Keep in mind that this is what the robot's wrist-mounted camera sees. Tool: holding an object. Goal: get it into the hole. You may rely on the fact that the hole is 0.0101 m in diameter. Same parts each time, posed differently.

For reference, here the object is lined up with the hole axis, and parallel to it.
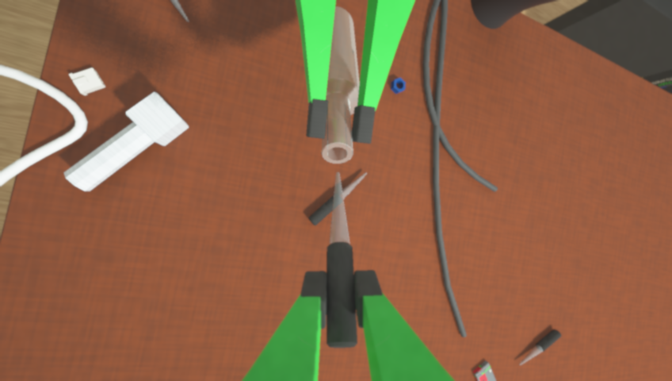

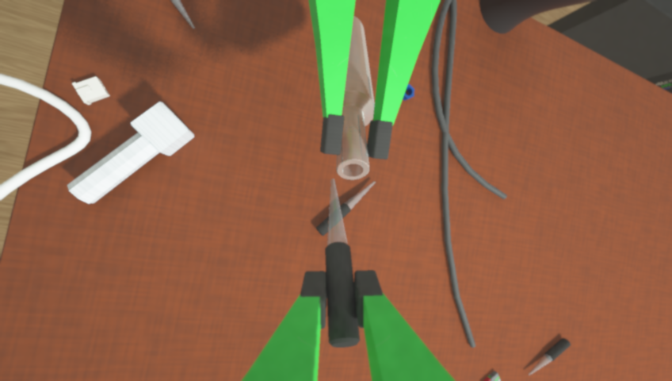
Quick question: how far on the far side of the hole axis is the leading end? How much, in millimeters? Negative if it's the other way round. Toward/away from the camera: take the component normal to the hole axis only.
+5
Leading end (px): (332, 179)
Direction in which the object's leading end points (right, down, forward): [-0.06, -0.77, 0.63]
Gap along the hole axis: 2 mm

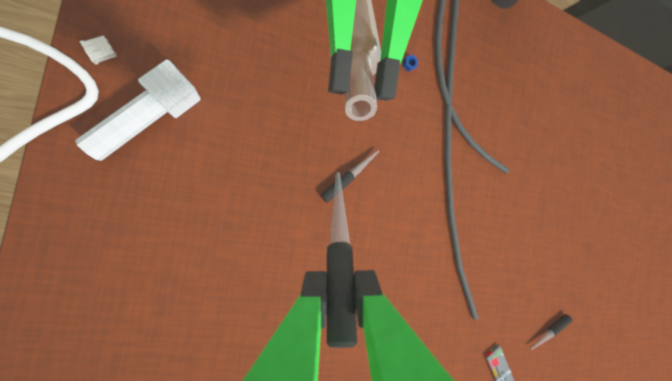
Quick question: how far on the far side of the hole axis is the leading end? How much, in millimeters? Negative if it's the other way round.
+14
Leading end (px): (337, 173)
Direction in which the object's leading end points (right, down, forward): [-0.02, -0.83, 0.55]
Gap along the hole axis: 27 mm

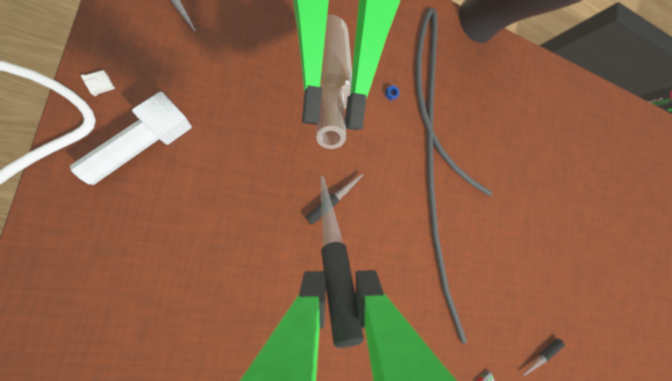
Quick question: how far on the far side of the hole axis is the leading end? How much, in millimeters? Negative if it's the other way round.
+3
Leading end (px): (322, 177)
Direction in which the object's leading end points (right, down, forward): [-0.15, -0.80, 0.59]
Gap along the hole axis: 24 mm

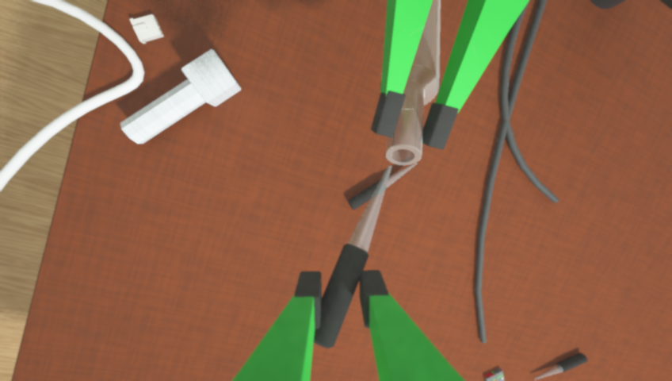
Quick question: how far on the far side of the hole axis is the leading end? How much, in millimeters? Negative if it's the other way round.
-4
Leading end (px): (389, 166)
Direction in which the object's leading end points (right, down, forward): [0.39, -0.88, 0.26]
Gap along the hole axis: 8 mm
